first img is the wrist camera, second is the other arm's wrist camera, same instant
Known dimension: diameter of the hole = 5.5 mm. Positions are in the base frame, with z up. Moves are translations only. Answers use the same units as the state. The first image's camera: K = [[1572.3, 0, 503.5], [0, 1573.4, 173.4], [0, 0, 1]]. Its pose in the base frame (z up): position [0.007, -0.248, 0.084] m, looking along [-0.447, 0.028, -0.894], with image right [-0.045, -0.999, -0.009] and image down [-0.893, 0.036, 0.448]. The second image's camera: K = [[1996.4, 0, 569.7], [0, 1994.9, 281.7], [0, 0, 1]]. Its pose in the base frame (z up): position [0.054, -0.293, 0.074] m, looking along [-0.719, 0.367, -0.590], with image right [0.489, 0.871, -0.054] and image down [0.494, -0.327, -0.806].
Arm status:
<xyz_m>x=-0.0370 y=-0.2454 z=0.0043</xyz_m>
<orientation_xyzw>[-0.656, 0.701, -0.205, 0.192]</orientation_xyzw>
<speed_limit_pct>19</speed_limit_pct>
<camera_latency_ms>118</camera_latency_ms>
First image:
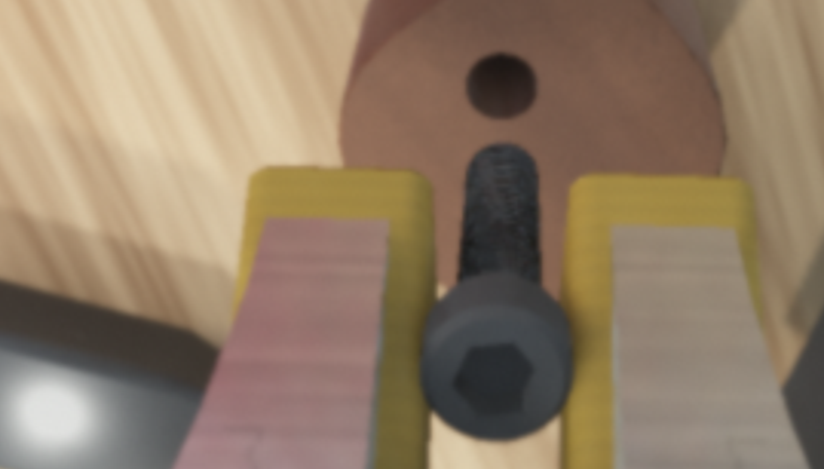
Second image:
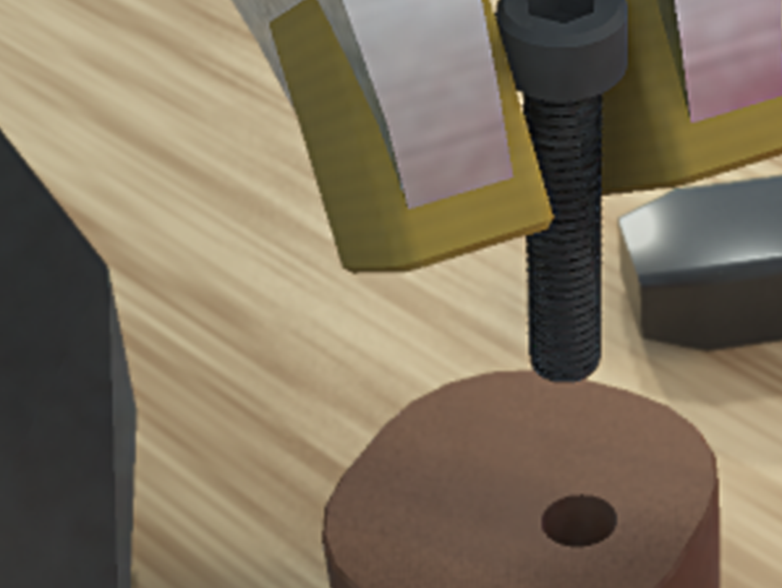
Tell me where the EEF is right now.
x=-0.0370 y=-0.2454 z=0.0043

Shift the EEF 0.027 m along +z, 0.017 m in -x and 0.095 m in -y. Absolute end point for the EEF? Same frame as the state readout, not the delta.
x=-0.0540 y=-0.3404 z=0.0313

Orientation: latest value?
[-0.656, 0.701, -0.205, 0.192]

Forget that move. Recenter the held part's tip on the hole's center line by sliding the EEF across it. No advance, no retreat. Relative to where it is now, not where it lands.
x=0.0000 y=0.0002 z=0.0000
